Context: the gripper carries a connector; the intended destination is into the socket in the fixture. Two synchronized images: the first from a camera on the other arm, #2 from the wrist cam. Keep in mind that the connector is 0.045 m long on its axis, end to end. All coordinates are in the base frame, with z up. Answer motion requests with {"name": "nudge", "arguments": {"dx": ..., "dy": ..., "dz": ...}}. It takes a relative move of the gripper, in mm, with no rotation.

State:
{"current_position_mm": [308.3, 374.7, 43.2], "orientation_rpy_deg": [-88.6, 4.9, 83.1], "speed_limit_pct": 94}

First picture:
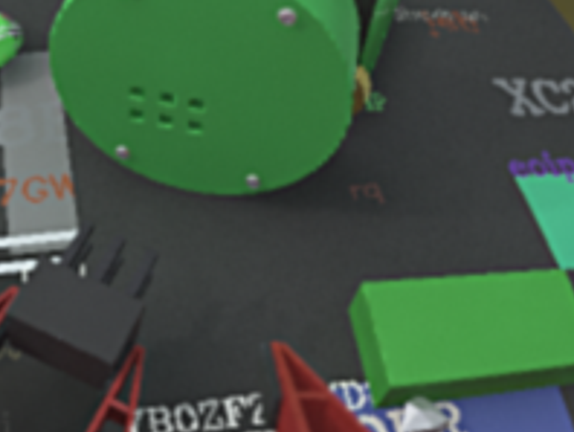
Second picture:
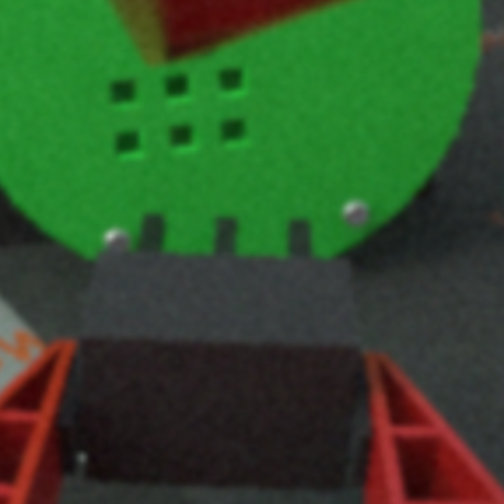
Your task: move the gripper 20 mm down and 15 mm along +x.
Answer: {"name": "nudge", "arguments": {"dx": 15.0, "dy": 0.0, "dz": -20.0}}

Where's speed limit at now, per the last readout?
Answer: 94%
